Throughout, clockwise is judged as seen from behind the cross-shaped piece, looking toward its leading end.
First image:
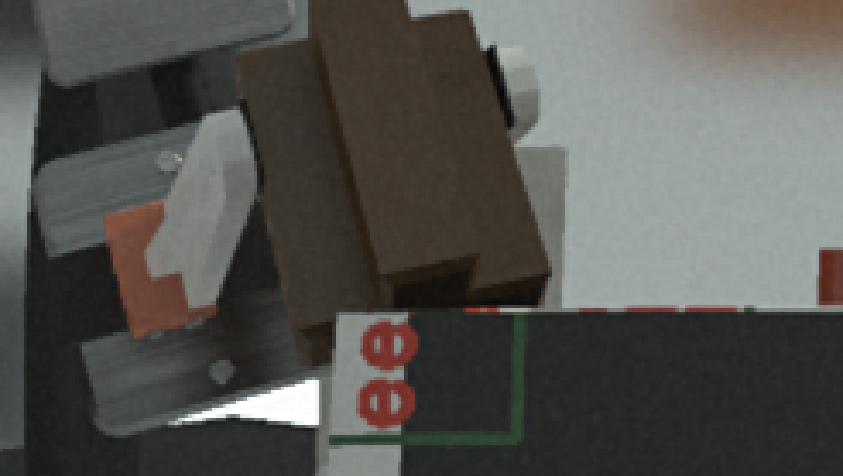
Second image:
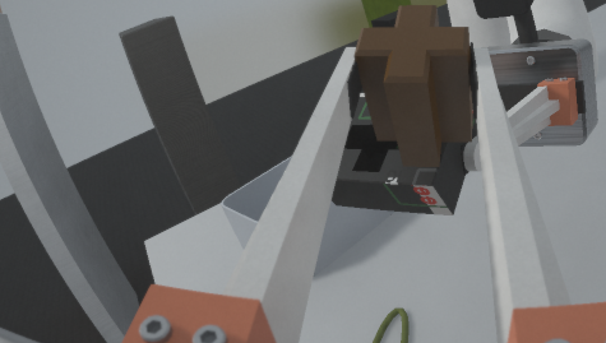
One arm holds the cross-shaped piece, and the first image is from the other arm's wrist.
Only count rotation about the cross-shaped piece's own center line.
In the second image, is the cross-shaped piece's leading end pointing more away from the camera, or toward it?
away
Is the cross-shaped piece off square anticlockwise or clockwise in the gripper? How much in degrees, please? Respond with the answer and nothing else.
clockwise, 3.9 degrees
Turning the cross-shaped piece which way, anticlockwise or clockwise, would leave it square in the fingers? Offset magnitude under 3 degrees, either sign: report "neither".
anticlockwise
